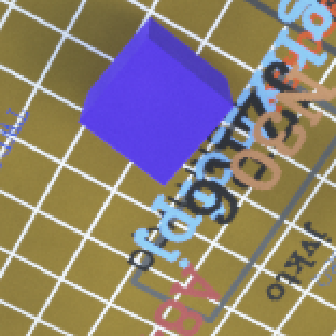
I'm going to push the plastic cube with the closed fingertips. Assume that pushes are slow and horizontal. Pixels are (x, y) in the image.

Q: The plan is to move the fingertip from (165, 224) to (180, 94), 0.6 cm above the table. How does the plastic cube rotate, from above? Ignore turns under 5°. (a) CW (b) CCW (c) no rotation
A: b
